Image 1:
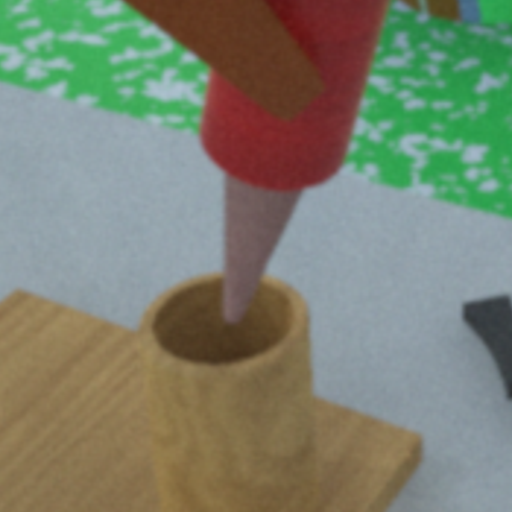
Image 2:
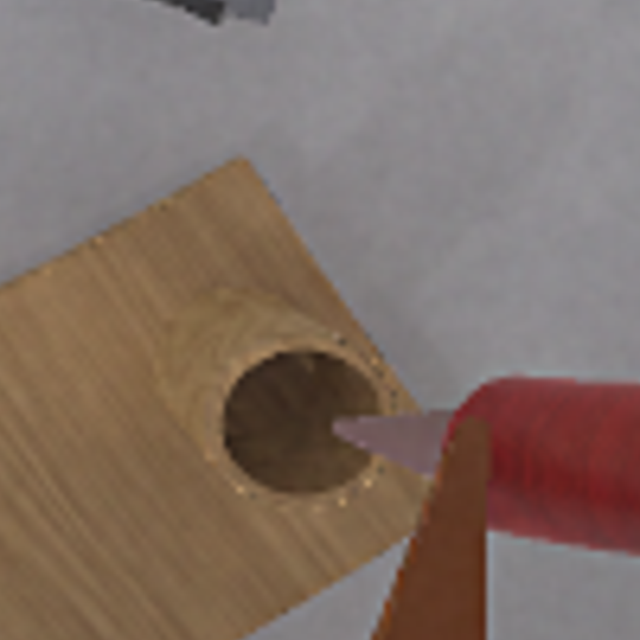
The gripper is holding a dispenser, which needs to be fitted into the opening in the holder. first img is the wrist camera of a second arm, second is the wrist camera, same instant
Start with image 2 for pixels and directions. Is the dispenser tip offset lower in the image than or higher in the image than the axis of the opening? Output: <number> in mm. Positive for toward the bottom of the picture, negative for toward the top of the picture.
-0.1

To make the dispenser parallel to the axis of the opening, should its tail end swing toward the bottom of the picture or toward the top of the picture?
down

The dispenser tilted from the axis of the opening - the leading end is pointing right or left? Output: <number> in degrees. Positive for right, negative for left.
-16

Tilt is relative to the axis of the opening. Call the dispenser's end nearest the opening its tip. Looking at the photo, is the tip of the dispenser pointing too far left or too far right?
It's pointing too far left.
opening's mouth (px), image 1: (224, 319)
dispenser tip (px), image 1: (233, 316)
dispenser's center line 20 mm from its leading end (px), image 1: (258, 205)
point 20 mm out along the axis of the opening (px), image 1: (212, 188)
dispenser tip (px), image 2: (341, 428)
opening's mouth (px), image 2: (303, 423)
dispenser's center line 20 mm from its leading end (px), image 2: (449, 445)
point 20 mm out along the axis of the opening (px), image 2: (355, 467)
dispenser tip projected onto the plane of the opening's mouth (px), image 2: (334, 422)
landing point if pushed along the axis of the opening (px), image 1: (234, 334)
